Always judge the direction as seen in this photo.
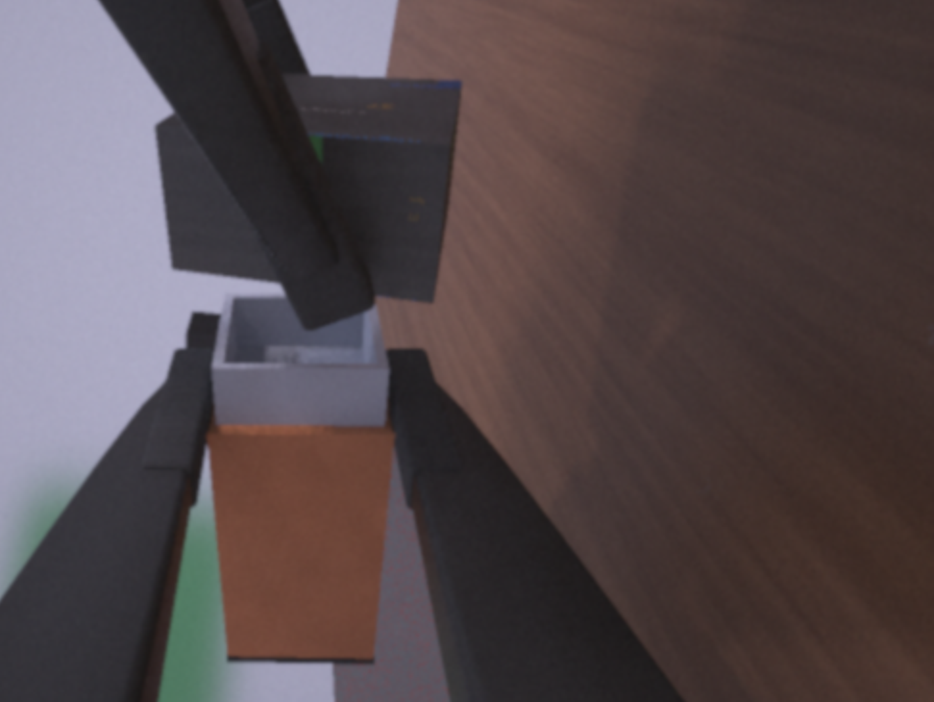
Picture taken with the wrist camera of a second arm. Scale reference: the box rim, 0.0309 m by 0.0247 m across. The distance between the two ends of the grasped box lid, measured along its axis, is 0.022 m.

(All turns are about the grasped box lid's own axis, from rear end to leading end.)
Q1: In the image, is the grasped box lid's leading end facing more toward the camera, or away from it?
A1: Away
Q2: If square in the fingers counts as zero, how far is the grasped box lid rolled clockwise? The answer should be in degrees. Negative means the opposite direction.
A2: +15.4
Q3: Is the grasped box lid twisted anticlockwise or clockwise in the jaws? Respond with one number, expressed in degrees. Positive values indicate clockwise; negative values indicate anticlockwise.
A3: +15.4
